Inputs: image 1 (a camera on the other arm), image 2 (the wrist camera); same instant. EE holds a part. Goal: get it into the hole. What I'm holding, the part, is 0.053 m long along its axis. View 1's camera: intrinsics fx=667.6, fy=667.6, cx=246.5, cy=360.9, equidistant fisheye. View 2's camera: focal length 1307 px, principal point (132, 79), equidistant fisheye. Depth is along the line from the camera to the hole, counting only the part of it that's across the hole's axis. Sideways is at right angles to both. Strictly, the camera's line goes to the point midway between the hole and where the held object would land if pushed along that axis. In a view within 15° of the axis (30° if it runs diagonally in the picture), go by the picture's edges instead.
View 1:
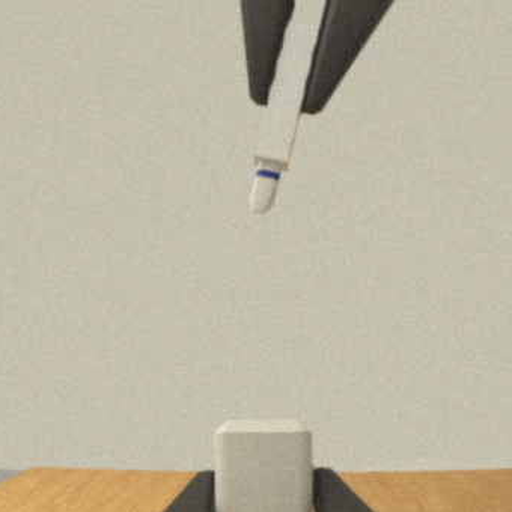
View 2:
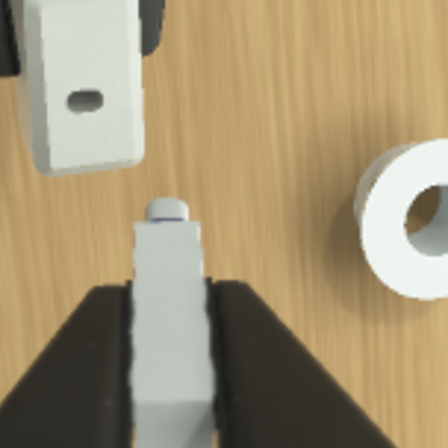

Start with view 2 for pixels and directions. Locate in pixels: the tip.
(166, 203)
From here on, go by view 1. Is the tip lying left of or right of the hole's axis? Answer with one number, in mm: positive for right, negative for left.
-1.6
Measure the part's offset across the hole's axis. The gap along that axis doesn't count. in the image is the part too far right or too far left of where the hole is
too far left
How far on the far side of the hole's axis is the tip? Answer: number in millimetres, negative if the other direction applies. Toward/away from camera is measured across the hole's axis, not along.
-2.1
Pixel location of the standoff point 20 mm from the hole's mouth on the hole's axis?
(268, 333)
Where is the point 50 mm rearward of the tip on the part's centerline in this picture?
(302, 37)
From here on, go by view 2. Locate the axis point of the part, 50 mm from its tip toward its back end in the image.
(173, 411)
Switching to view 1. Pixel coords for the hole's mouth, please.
(269, 422)
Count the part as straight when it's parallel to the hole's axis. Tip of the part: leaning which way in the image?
Left
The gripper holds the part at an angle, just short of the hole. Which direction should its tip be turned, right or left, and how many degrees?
Right, 14 degrees
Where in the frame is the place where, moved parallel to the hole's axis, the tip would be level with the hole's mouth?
(261, 422)
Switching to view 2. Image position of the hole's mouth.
(85, 101)
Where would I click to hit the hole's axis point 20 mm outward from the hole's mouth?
(110, 143)
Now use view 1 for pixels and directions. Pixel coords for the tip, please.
(259, 211)
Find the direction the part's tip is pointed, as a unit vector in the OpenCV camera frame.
[-0.23, 0.97, -0.10]
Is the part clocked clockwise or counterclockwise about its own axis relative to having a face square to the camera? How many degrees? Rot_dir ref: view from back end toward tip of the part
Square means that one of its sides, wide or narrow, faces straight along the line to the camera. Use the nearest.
Hard to tell from this view: somewhere between 10 deg clockwise and 19 deg counterclockwise. I'd look again from closer, or from another side.
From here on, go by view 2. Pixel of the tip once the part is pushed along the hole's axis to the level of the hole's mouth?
(93, 87)
